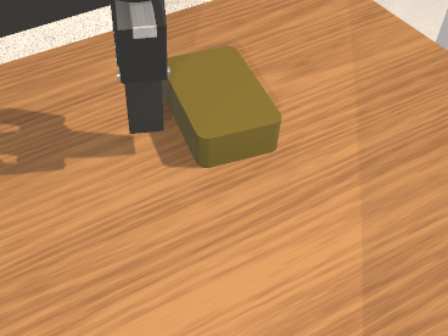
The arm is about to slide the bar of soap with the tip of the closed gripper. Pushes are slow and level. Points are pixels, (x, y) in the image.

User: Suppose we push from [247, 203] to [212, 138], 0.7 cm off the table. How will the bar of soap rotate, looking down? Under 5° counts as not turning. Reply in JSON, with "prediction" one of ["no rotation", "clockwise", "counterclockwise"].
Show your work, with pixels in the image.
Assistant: In the image, it goes mostly up.
The center of mass is at [217, 103]. Projected to the push's height, it's at [217, 110].
The push's line passes left of the center of mass.
Pushing up, left of the center of mass, turns it clockwise.
Answer: {"prediction": "clockwise"}
